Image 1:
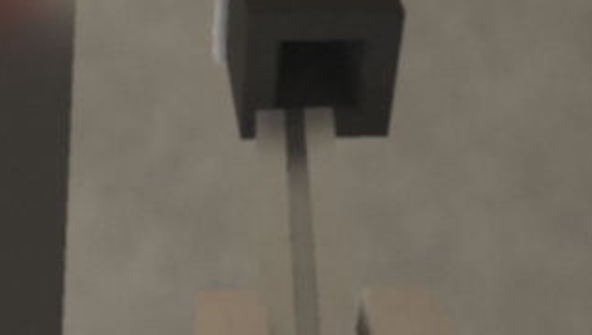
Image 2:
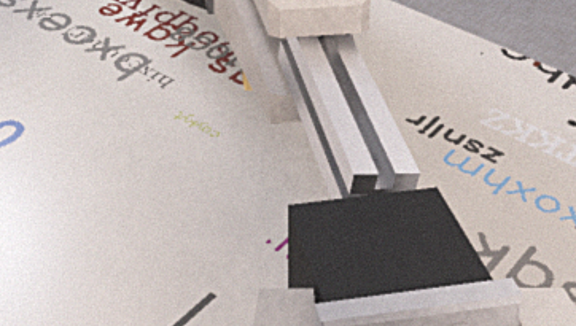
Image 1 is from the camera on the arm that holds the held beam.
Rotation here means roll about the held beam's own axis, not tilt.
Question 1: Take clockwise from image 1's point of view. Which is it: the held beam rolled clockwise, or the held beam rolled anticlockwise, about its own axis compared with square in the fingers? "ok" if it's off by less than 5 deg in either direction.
anticlockwise

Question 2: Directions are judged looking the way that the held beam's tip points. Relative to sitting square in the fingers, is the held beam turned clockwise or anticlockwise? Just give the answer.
anticlockwise

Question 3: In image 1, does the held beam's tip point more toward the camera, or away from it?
away

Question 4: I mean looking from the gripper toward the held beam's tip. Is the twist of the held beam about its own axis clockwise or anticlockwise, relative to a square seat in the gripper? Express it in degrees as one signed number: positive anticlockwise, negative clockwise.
7
